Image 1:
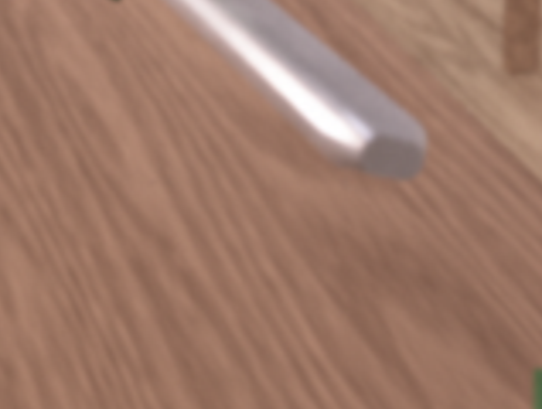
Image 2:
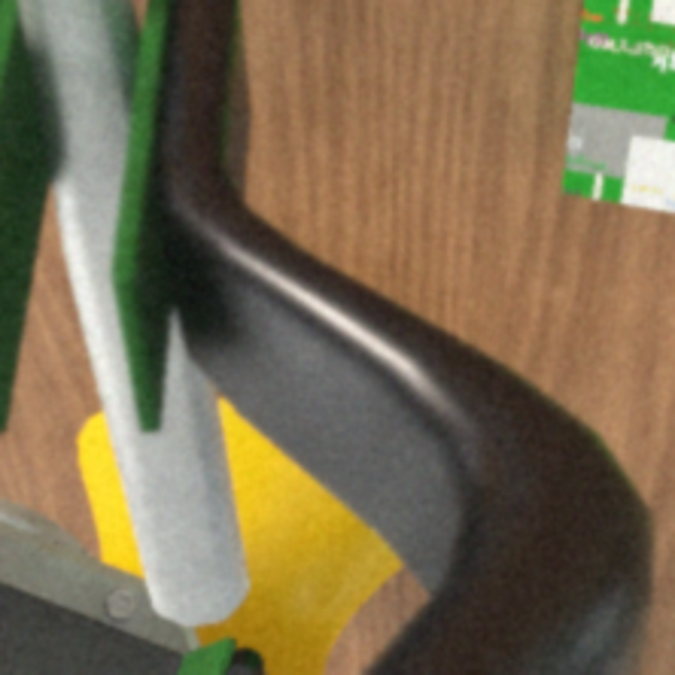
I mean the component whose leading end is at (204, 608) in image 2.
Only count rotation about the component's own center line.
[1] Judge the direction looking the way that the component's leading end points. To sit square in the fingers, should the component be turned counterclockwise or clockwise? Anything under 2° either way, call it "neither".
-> clockwise
